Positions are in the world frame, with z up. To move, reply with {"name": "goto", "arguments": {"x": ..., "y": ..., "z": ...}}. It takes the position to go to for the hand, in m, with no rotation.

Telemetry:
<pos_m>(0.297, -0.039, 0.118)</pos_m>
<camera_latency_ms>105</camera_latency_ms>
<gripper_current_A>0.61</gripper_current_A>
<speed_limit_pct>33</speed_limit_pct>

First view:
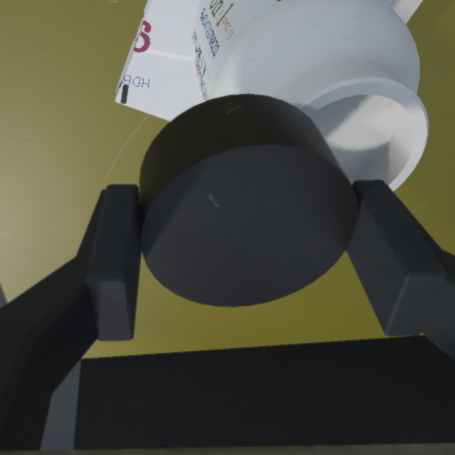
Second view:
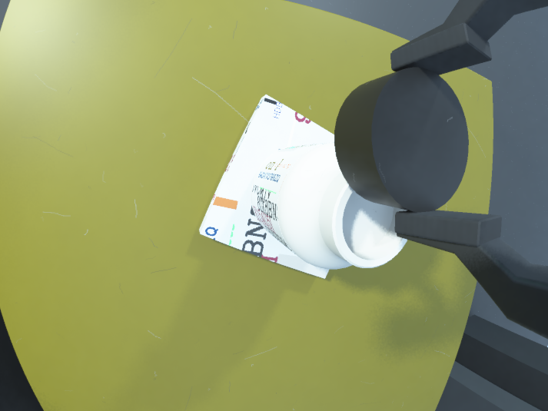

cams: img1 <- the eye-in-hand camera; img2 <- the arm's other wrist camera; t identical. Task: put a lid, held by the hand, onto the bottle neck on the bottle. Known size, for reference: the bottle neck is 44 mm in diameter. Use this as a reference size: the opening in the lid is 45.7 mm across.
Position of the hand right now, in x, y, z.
(0.297, -0.039, 0.118)
